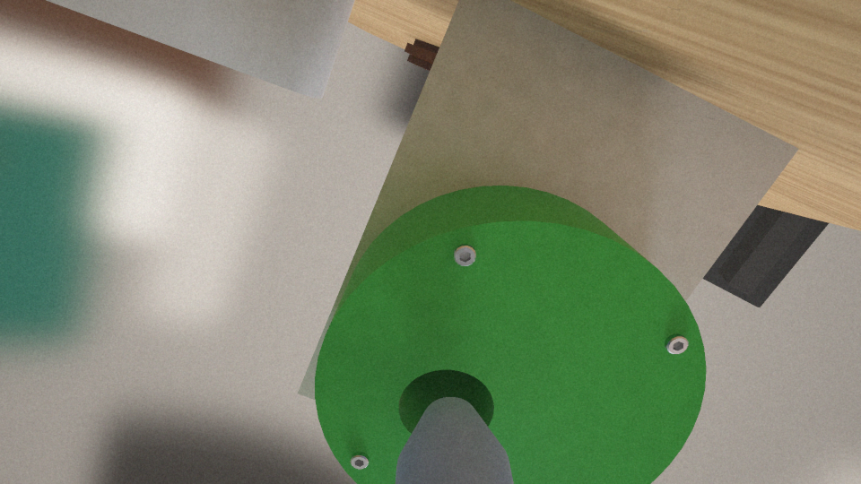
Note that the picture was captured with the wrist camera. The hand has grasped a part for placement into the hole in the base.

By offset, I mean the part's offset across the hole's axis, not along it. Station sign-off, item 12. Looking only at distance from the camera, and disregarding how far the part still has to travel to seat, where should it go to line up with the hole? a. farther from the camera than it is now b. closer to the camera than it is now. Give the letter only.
a
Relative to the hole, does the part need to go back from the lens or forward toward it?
Back from the lens, 2.2 mm.
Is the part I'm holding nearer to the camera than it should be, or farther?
It's nearer than it should be.
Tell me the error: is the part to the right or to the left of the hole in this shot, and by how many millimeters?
To the right, 1.2 millimeters
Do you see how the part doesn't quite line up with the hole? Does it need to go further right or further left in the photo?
It needs to go further left.
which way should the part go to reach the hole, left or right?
left
